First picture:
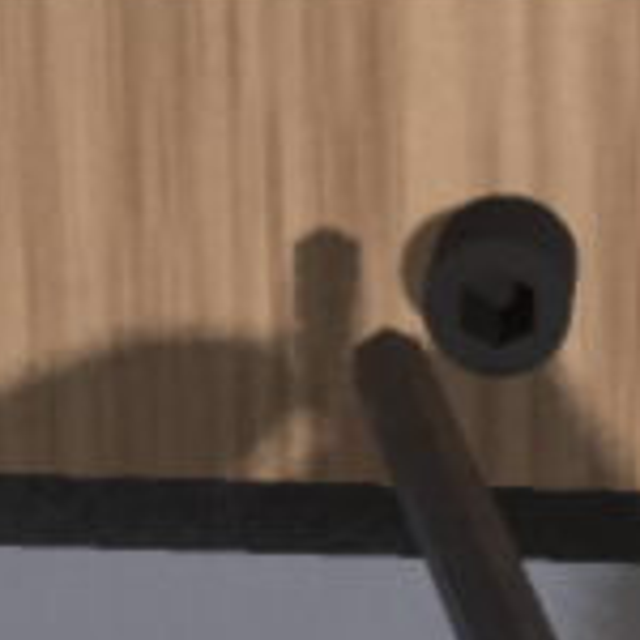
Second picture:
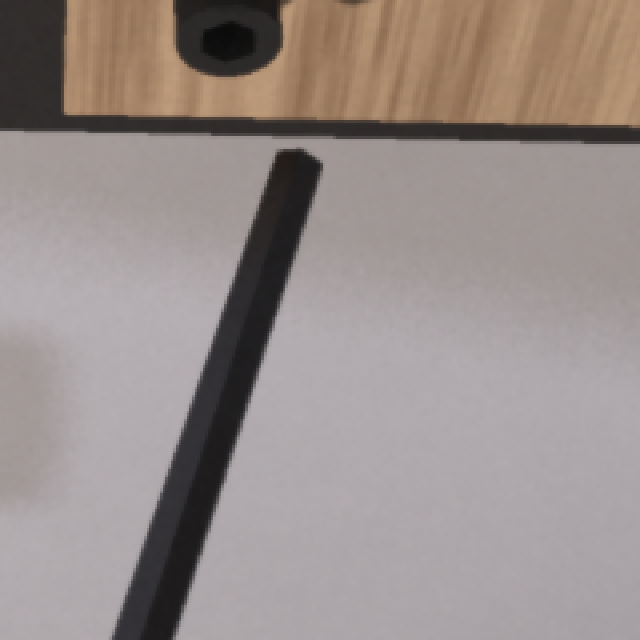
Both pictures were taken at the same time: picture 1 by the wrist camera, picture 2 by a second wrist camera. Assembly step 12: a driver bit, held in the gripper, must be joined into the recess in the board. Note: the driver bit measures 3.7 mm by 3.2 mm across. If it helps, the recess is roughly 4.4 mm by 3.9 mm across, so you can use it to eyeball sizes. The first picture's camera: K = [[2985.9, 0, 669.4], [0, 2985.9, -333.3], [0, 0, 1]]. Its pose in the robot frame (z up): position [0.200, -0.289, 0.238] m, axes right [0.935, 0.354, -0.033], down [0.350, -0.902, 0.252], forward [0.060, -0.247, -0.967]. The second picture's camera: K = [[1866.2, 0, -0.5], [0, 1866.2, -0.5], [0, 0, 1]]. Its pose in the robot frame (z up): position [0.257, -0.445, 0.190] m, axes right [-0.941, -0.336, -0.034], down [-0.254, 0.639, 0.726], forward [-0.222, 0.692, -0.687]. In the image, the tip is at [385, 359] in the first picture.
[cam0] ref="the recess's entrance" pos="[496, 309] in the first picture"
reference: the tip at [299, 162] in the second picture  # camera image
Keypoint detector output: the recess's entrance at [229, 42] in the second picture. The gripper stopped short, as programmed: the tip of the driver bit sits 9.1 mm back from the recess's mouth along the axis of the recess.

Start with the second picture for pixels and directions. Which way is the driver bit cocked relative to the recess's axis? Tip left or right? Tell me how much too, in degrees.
Right, 18°
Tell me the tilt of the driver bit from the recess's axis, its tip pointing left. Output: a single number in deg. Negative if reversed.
-18
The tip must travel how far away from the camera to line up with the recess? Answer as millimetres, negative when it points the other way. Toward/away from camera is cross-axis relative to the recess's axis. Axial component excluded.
-2.5
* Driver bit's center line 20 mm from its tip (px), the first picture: [480, 580]
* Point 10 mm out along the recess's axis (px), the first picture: [477, 407]
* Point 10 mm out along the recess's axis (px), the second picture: [236, 153]
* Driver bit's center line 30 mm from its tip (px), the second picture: [171, 553]
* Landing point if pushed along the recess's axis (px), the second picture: [289, 61]
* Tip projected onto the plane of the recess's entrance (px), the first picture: [408, 271]
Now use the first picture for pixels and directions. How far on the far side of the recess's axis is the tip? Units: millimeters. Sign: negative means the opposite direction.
-0.9
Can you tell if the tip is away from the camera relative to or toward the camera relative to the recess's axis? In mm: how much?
Toward, 0.9 mm
